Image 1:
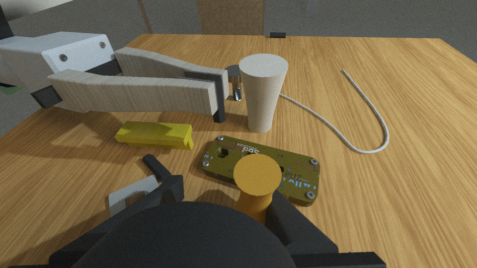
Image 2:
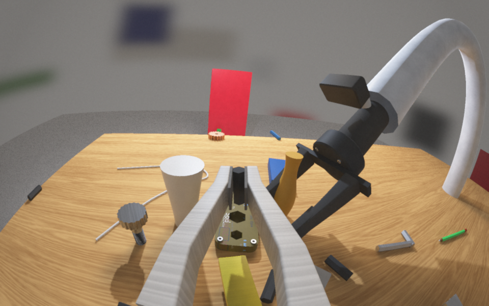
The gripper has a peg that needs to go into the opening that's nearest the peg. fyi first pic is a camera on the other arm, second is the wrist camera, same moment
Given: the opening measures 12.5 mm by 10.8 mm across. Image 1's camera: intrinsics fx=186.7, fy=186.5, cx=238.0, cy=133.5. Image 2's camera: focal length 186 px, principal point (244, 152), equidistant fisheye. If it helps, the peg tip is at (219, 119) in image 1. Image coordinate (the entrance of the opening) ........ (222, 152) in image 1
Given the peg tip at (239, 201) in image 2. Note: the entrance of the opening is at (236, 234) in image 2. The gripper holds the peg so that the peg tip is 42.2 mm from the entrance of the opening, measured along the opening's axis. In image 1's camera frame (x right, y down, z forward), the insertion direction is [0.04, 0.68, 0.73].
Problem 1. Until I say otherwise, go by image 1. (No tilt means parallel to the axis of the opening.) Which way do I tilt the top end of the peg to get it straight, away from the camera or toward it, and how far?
Toward the camera, 6 degrees
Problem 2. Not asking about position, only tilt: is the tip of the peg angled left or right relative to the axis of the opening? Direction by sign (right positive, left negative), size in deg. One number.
-1
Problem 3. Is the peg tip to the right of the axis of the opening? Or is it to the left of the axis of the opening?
Right
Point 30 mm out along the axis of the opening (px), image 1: (218, 130)
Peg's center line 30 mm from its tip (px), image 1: (214, 83)
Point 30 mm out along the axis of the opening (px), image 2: (239, 213)
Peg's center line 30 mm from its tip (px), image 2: (238, 172)
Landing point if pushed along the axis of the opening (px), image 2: (235, 233)
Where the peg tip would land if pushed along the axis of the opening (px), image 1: (224, 152)
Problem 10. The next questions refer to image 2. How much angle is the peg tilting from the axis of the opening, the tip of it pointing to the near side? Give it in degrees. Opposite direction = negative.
-3
